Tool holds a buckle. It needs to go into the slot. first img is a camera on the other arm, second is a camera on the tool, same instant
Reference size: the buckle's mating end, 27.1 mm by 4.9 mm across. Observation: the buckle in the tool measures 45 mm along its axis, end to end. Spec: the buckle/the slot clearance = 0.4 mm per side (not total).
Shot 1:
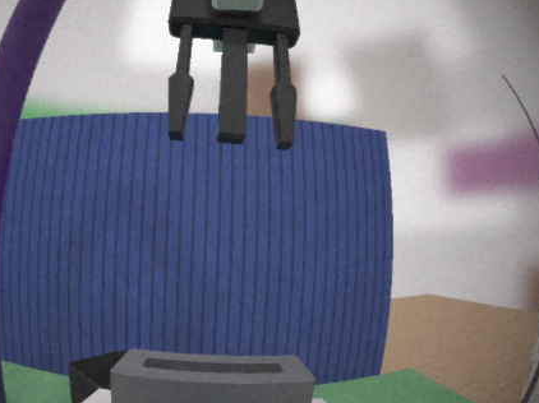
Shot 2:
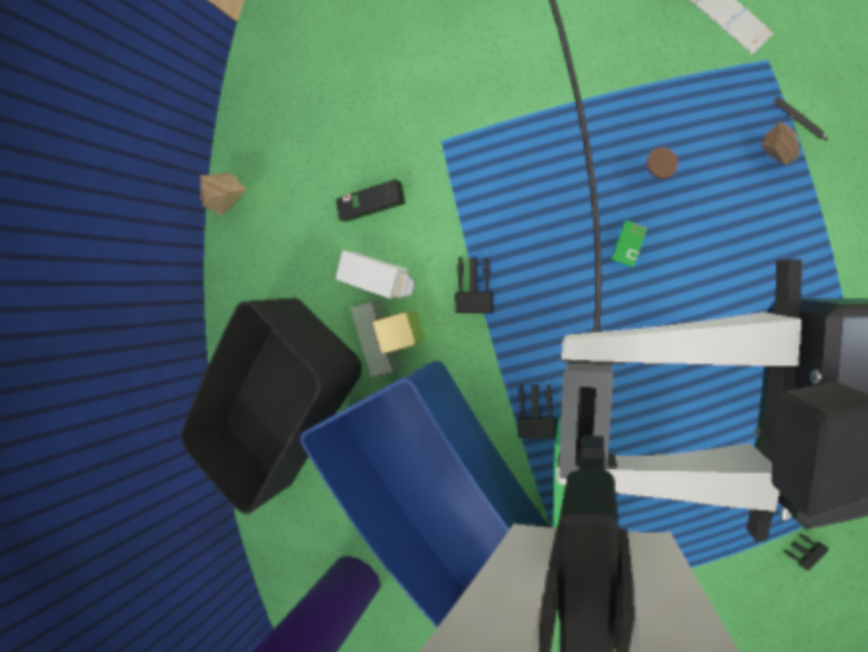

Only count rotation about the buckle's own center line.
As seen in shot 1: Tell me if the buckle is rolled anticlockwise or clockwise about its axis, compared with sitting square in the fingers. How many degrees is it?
Clockwise, 3.2°
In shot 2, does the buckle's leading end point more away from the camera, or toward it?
Away
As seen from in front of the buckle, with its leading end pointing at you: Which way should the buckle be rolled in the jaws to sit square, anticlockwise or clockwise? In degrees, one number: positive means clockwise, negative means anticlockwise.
-3.2
